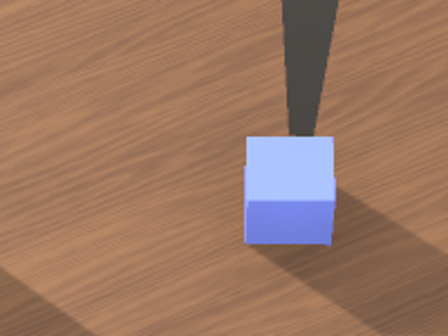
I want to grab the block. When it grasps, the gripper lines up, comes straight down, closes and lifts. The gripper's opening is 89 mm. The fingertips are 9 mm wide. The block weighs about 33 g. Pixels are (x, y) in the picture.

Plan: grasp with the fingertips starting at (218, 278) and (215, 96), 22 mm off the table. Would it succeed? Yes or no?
No
